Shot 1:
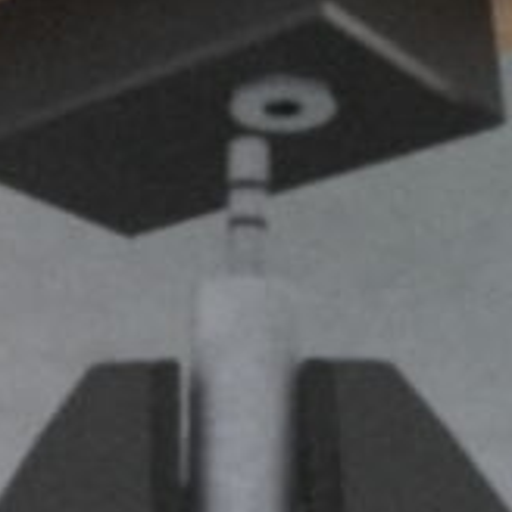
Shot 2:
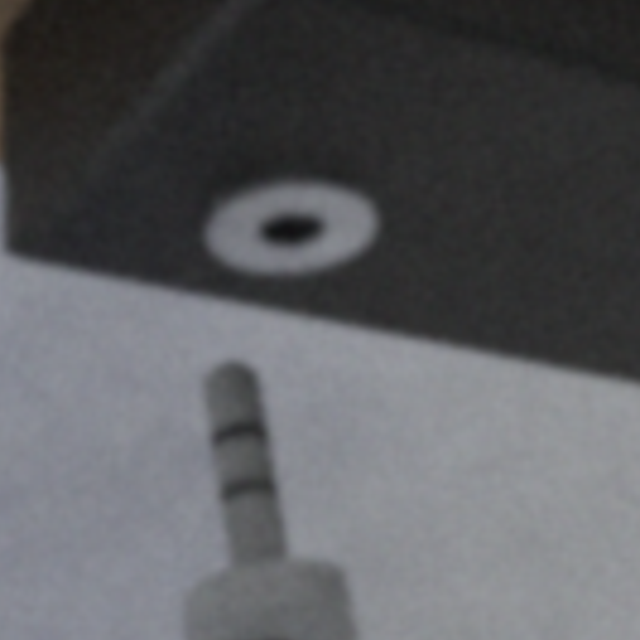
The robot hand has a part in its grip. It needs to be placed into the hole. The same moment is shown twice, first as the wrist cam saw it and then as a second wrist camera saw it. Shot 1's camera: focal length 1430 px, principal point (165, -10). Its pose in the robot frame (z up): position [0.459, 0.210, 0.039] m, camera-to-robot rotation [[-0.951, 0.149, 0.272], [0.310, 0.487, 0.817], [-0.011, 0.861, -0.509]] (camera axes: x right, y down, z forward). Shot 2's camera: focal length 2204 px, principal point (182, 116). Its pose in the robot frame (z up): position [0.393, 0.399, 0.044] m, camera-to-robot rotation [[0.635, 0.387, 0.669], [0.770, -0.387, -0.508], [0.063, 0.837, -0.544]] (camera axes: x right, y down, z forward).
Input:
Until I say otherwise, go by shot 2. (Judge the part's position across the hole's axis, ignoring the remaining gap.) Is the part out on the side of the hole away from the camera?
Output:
Yes
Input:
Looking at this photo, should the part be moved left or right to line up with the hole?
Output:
It should be moved right.
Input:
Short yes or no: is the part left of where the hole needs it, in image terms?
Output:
Yes
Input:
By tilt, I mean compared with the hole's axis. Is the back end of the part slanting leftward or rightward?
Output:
It slants rightward.
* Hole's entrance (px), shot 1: (283, 108)
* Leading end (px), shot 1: (249, 141)
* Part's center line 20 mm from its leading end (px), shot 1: (245, 359)
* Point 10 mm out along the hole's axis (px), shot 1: (286, 203)
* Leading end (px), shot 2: (229, 370)
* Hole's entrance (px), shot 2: (291, 229)
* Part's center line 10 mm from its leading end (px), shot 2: (254, 525)
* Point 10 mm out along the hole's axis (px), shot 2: (306, 380)
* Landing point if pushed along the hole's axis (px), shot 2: (221, 279)
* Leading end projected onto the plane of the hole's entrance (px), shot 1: (247, 80)
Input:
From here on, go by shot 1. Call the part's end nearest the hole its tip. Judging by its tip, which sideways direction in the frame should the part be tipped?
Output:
Left
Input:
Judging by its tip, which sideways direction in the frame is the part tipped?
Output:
Right
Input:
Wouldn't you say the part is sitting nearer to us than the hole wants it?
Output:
Yes
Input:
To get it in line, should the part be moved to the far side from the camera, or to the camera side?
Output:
To the far side from the camera, 6.2 mm.
